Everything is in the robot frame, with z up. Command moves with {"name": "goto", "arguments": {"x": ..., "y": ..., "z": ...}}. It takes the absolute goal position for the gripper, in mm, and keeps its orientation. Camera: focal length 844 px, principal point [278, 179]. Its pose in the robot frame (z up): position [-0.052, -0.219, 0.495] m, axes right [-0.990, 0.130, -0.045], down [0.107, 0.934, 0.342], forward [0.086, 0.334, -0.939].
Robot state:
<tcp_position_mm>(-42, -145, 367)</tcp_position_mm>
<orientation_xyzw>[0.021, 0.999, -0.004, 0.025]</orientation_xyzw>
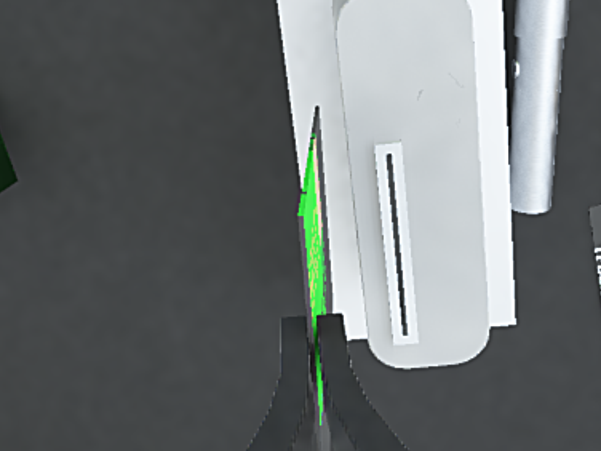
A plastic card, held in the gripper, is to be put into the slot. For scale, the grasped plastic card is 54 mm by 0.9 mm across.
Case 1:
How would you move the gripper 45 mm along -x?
{"name": "goto", "arguments": {"x": -87, "y": -145, "z": 367}}
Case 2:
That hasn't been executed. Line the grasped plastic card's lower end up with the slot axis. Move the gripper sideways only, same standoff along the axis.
{"name": "goto", "arguments": {"x": -60, "y": -128, "z": 367}}
